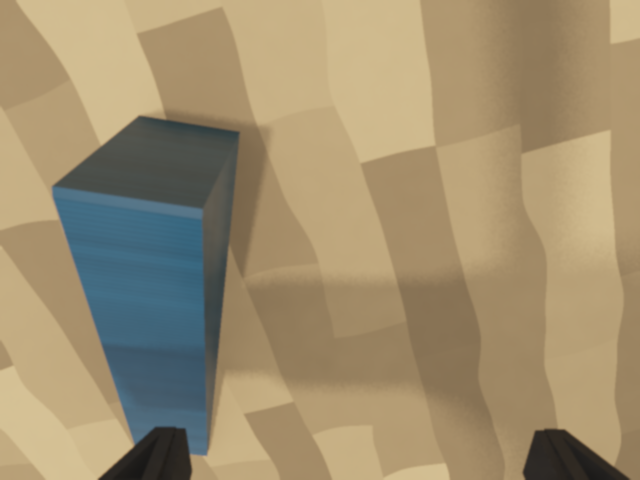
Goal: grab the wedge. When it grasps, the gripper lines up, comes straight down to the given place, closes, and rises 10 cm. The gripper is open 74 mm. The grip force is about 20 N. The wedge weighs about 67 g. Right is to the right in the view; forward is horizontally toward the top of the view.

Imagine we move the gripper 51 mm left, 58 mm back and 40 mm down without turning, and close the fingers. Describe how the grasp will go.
The fingers miss it, and close on air.
